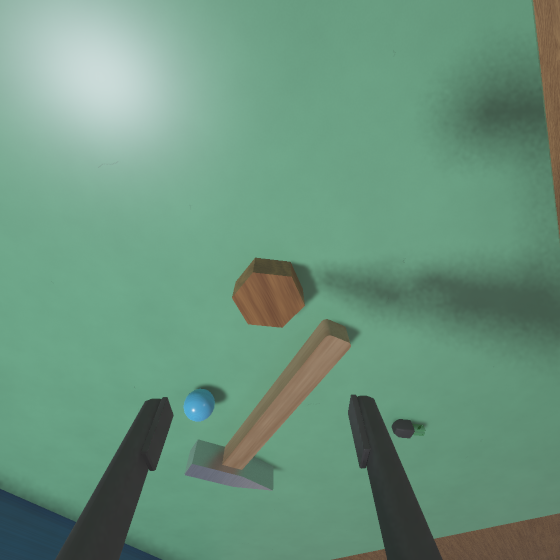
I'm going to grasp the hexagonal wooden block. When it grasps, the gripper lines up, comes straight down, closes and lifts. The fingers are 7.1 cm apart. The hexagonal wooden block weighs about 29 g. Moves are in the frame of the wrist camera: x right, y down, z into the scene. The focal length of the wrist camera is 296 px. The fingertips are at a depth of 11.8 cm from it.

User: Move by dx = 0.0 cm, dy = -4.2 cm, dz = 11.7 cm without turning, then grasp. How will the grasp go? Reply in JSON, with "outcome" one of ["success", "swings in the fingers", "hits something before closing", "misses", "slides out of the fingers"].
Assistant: {"outcome": "success"}

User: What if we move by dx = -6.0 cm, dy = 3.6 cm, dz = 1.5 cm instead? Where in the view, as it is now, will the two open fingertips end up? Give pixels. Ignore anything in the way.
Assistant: (50, 471) and (208, 469)

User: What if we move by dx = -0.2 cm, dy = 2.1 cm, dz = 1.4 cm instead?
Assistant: (178, 439) and (336, 437)

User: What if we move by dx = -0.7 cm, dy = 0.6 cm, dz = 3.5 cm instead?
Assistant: (182, 387) and (318, 385)

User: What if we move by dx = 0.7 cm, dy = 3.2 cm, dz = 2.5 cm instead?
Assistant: (205, 450) and (352, 448)

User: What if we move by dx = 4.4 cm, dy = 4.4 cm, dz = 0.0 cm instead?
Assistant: (280, 515) and (458, 514)

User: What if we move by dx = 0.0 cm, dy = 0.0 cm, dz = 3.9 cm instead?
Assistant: (198, 374) and (331, 372)

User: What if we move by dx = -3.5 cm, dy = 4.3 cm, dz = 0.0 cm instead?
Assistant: (82, 513) and (260, 511)

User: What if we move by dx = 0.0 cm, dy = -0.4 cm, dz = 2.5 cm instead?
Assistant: (189, 375) and (337, 373)
